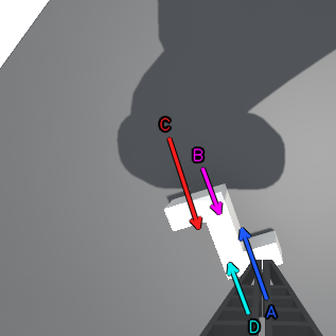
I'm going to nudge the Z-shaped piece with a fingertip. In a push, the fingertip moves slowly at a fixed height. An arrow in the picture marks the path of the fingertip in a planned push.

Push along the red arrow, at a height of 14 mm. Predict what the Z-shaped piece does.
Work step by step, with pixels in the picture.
The push goes from (169, 139) to (198, 227).
In the picture, it goes mostly down.
The center of mass is at (226, 230).
The push's line passes left of the center of mass.
Pushing down, left of the center of mass, turns it counterclockwise.
Answer: It slides, and turns counterclockwise by about 15° (seen from above).
